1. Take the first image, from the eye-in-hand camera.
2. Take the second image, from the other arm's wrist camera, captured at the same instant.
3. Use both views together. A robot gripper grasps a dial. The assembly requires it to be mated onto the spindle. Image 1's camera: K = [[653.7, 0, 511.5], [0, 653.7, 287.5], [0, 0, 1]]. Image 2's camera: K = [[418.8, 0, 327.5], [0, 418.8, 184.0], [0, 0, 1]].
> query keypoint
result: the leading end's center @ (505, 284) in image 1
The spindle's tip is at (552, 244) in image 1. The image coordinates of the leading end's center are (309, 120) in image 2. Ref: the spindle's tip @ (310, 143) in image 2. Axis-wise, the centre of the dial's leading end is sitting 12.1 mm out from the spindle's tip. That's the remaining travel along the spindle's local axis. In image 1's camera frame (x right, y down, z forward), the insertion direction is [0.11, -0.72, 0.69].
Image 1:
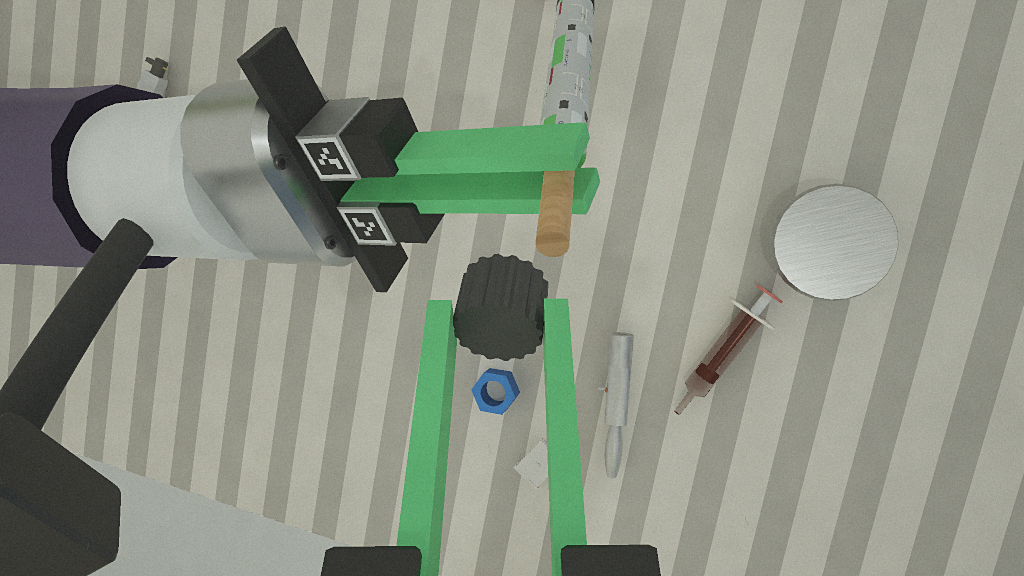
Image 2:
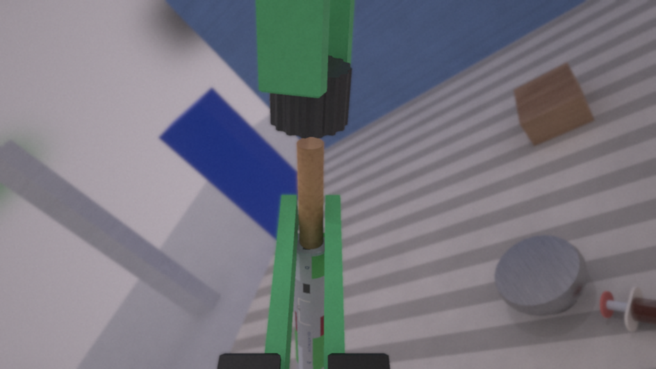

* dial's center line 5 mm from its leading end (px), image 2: (309, 103)

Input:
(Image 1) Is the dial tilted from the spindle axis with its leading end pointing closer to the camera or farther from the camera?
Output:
closer

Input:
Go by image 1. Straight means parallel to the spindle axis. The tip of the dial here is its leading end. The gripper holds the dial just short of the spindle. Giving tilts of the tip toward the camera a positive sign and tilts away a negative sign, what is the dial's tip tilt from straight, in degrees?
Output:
+3°

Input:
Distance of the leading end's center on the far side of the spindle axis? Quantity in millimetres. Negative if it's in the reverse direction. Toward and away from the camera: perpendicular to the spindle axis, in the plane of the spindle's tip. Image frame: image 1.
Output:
4

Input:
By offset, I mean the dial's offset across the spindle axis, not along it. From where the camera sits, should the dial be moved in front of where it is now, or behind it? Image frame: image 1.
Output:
in front
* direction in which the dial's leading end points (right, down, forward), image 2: [-0.05, 0.84, 0.55]
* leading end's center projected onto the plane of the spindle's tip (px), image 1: (511, 251)
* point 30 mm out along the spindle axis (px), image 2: (309, 44)
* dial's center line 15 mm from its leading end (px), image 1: (497, 332)
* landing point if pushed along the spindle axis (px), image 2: (309, 159)
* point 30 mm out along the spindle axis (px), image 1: (543, 334)

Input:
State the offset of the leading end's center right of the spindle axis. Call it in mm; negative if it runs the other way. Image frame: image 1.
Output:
-10

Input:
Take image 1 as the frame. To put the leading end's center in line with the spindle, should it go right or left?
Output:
right

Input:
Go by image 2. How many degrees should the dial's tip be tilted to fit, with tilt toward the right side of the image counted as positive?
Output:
2°
